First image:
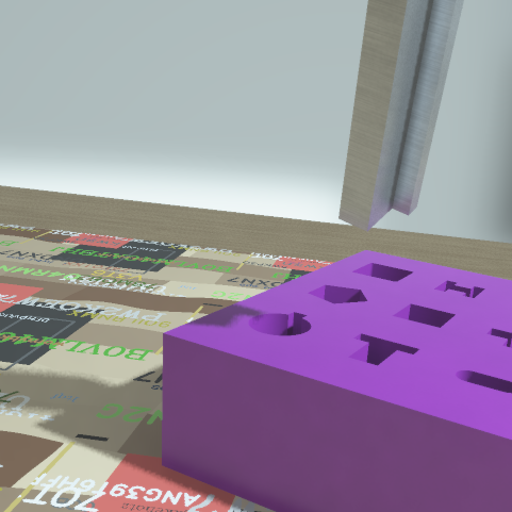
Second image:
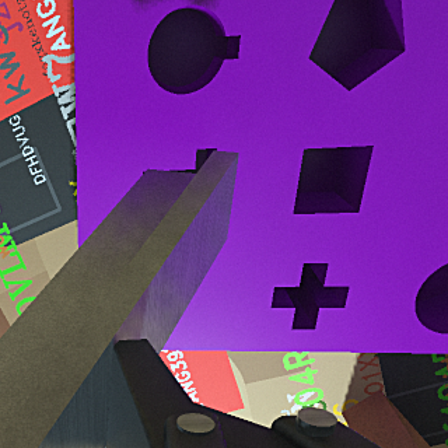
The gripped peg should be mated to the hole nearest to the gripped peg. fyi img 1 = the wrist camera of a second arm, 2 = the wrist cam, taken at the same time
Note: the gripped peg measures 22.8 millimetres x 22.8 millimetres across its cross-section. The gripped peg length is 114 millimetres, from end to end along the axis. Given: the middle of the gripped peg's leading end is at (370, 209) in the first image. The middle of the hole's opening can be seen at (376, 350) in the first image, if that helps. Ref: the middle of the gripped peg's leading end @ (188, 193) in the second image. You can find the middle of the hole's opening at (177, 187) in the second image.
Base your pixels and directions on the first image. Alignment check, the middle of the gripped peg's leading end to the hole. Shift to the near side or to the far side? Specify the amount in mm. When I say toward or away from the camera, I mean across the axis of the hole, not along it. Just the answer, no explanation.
3 mm to the near side

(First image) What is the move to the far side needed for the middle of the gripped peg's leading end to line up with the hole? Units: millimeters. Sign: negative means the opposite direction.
-3
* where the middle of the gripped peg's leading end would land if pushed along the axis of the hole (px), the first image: (355, 344)
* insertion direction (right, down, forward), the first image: [-0.10, 0.94, 0.32]
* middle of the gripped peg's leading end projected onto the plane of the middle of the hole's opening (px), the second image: (180, 160)
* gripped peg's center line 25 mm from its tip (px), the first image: (382, 140)

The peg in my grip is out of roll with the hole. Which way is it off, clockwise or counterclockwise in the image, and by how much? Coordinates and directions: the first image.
Clockwise, by 2°.

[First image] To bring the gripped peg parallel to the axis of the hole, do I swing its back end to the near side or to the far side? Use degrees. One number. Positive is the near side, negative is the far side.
-23

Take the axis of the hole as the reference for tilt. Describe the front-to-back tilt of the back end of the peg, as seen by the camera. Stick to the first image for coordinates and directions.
Leaning toward the camera

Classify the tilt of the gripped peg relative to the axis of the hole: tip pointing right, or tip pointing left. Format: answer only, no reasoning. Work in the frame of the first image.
left

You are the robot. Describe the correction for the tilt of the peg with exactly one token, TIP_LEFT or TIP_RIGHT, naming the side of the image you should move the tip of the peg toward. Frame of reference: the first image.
TIP_RIGHT
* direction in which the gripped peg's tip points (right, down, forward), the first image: [-0.12, 0.74, 0.67]
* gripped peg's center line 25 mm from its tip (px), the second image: (155, 238)
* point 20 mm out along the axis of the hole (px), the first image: (383, 295)
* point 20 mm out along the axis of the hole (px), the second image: (180, 201)

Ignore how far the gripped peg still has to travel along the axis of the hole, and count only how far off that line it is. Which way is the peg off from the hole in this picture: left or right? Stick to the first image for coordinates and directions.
left

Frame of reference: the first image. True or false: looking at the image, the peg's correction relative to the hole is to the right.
True
